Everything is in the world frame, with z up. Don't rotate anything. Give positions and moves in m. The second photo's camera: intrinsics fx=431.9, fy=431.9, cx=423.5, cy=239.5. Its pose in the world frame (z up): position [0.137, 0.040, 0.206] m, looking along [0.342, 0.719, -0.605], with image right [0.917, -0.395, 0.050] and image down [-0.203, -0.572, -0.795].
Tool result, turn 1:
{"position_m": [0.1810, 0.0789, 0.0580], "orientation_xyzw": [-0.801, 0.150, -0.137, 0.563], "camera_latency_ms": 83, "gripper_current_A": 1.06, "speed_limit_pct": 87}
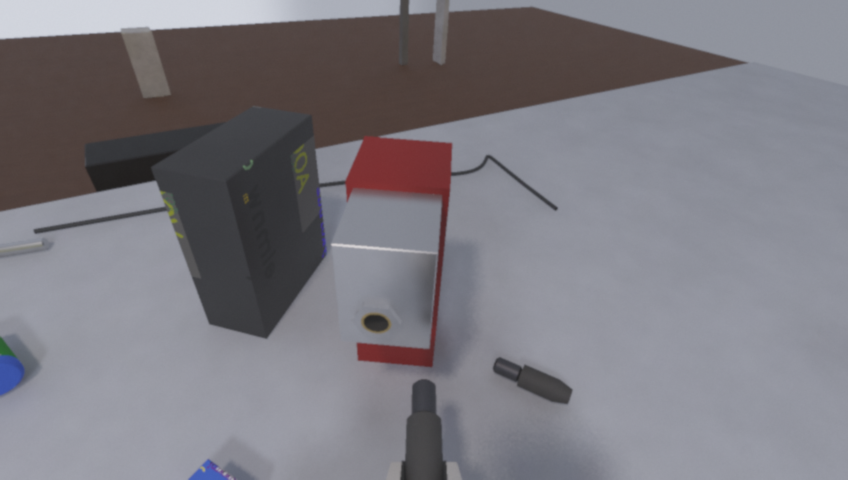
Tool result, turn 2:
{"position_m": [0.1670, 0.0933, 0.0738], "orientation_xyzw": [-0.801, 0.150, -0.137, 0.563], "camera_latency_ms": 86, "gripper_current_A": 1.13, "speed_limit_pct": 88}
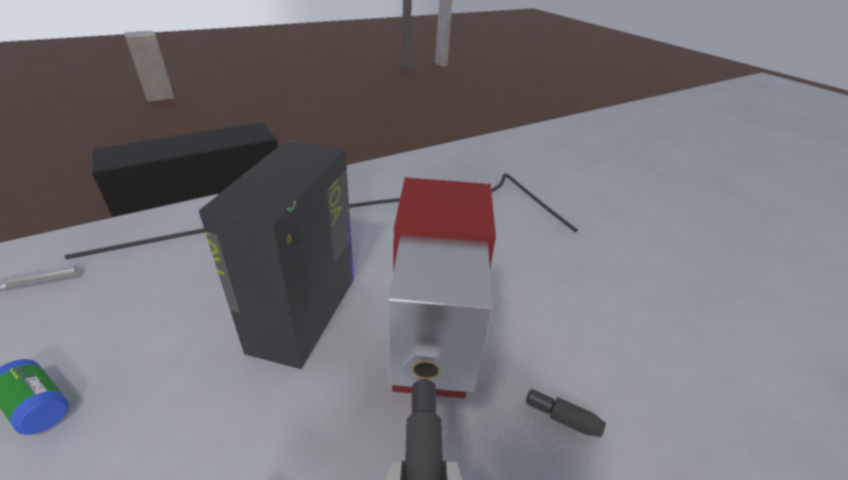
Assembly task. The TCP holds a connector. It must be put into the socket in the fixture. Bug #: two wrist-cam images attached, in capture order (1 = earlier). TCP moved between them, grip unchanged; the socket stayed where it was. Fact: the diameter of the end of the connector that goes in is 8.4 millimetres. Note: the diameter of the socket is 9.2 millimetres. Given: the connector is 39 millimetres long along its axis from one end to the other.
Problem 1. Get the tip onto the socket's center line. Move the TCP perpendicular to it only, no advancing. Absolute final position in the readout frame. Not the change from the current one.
[0.1673, 0.0931, 0.0732]

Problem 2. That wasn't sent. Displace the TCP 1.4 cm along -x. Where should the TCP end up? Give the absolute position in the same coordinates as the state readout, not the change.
[0.1530, 0.0933, 0.0738]

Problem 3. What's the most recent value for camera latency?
86 ms
